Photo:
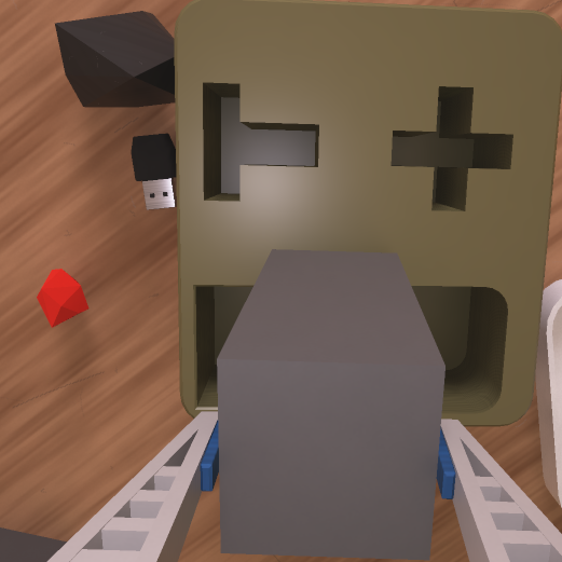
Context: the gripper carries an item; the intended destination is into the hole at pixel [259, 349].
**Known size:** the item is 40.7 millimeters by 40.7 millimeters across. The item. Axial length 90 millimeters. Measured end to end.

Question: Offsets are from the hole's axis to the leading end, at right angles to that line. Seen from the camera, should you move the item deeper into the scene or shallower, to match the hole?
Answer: Deeper

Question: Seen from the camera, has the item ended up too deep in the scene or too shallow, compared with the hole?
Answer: Too shallow

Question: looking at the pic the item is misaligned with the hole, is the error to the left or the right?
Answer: to the right

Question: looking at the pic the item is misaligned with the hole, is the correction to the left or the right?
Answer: to the left

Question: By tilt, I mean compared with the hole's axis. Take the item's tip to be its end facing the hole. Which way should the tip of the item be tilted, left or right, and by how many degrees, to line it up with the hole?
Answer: Left, 4 degrees

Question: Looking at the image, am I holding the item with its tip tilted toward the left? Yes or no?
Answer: No

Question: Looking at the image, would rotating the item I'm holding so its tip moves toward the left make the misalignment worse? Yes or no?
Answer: No

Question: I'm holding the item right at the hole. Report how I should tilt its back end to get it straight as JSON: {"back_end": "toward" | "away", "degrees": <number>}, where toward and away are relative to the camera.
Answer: {"back_end": "toward", "degrees": 4}

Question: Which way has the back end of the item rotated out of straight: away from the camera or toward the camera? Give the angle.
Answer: Away from the camera, 4°

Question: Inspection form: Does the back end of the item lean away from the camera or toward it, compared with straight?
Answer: The back end leans 4° away from the camera.
